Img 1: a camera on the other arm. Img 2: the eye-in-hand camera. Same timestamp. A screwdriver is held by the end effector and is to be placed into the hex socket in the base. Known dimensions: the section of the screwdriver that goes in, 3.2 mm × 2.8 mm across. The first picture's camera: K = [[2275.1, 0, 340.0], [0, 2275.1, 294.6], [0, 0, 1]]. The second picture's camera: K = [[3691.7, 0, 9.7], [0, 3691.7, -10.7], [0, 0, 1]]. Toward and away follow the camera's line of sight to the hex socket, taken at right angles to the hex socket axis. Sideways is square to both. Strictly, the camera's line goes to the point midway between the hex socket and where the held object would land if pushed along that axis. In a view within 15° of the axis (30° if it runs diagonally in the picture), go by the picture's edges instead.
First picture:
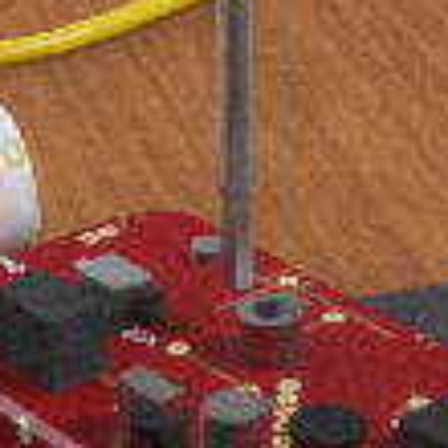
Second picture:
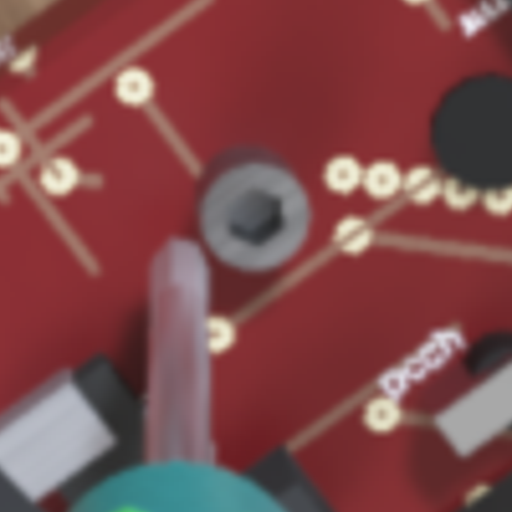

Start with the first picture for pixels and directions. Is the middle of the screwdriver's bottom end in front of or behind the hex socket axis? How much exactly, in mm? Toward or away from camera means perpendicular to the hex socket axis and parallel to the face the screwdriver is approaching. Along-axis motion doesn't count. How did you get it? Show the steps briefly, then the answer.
The first picture: tip at (238, 285), hex socket at (269, 309)
The second picture: tip at (179, 262), hex socket at (255, 217)
Let g be the gap along the axis, d the offset away from the first picture's camera, and s the offset to the right in the first picture
s ≈ -3.0 mm
In the first picture it looks 2.2 mm out along the axis: 0.88 g + 0.48 d = 2.2
In the second picture it looks -5.1 mm across the axis (right is positive): -0.88 d + 0.47 s = -5.1
Solving: g = 0.2 mm, d = 4.2 mm
So: 4.2 mm behind
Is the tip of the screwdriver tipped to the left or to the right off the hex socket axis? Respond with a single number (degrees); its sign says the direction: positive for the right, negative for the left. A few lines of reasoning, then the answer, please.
Tip at (238, 285)
20 mm back along its center line: (235, 81)
If it were straight, that would be at (237, 88)
The difference has a component of 2.7 px to the left
At about 11.12 px/mm, that's 2.7 / 11.12 = 0.2 mm
Its rear end leans asin(0.2 / 20) = 1° that way, so its tip points to the right
So: 1
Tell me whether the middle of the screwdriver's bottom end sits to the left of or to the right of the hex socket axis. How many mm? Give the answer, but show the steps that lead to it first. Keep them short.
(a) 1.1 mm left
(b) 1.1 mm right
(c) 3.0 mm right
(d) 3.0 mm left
Tip at (238, 285), hex socket at (269, 309)
Gap along the axis ≈ 0.3 mm
Pushed straight in, it lands at (238, 287)
Its miss has a component of 31.7 px to the left
Scale that way ≈ 10.74 px/mm
Offset = 31.7 / 10.74 = 3.0 mm
So: d
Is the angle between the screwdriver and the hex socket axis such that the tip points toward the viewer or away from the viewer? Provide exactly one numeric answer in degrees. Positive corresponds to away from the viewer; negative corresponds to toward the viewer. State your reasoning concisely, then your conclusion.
Tip at (238, 285)
20 mm back along its center line: (235, 81)
If it were straight, that would be at (237, 88)
The difference has a component of 7.9 px away from the viewer
At about 4.38 px/mm, that's 7.9 / 4.38 = 1.8 mm
Its rear end leans asin(1.8 / 20) = 5° that way, so its tip points toward the viewer
So: -5
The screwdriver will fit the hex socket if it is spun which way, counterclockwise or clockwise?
clockwise
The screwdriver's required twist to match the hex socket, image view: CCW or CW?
CW
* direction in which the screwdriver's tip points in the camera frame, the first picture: [0.00, 0.92, 0.39]
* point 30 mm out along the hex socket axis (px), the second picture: (321, 368)
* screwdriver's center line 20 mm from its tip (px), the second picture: (179, 365)
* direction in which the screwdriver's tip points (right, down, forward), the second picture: [0.05, -0.20, 0.98]
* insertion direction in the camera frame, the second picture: [-0.05, -0.19, 0.98]
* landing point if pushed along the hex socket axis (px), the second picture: (179, 261)
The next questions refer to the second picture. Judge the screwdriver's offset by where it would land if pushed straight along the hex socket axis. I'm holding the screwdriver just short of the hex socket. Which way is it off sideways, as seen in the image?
Left.
